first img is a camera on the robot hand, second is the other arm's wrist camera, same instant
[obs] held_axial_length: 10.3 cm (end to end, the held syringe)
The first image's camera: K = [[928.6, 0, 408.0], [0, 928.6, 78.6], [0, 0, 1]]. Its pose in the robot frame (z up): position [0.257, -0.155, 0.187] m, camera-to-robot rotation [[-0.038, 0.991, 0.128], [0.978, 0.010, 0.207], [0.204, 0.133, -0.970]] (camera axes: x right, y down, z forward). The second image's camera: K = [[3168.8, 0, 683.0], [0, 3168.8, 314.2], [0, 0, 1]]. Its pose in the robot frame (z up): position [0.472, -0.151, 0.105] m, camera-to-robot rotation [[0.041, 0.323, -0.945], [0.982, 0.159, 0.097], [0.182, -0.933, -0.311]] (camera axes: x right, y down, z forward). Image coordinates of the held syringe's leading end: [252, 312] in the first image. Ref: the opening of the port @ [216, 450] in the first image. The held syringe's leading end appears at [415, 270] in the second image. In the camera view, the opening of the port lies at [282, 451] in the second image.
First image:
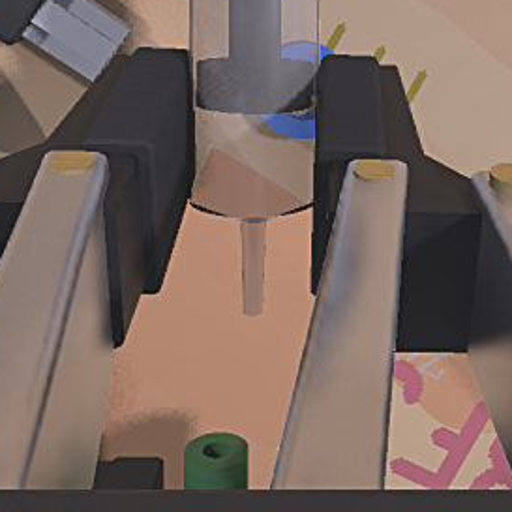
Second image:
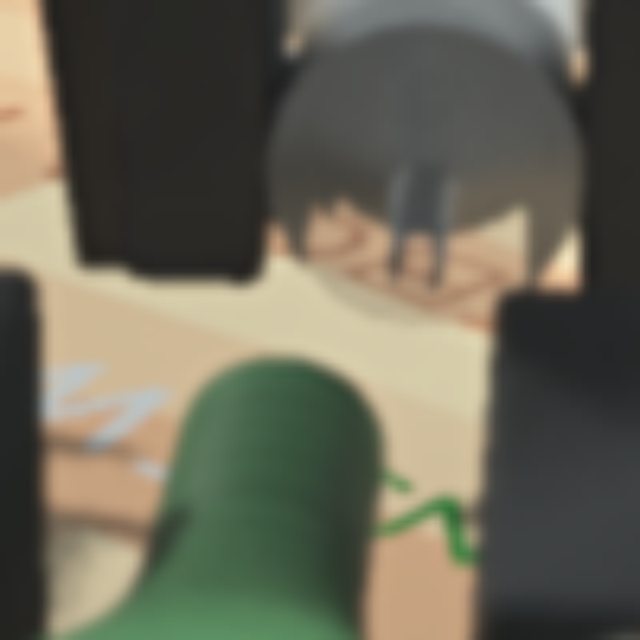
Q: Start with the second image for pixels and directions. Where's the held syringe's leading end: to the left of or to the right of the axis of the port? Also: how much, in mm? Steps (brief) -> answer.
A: Tip at [415, 270], port at [282, 451]
Gap along the axis ≈ 23.0 mm
Pushed straight in, it lands at [392, 451]
Its miss has a component of 108.5 px right
Scale that way ≈ 21.5 px/mm
Offset = 108.5 / 21.5 = 5.0 mm
Final answer: right, 5.0 mm

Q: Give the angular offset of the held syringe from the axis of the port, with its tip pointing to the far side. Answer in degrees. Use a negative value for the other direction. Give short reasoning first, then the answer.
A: Tip at [415, 270]
50 mm back along its center line: [439, 38]
If it were straight, that would be at [451, 1]
The difference has a component of 38.8 px to the far side
At about 14.05 px/mm, that's 38.8 / 14.05 = 2.8 mm
Its rear end leans asin(2.8 / 50) = 3° that way, so its tip points to the near side
Final answer: -3
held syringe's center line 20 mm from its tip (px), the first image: [254, 182]
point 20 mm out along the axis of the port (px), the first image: [218, 329]
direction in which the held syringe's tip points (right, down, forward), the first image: [-0.03, 0.99, 0.14]
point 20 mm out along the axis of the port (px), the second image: [315, 291]
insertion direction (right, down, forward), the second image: [0.03, 0.38, -0.92]
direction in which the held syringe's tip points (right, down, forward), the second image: [0.05, 0.33, -0.94]
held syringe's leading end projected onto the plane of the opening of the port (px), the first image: [250, 450]

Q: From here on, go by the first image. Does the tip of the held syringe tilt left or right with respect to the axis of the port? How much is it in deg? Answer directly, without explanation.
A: right, 1°
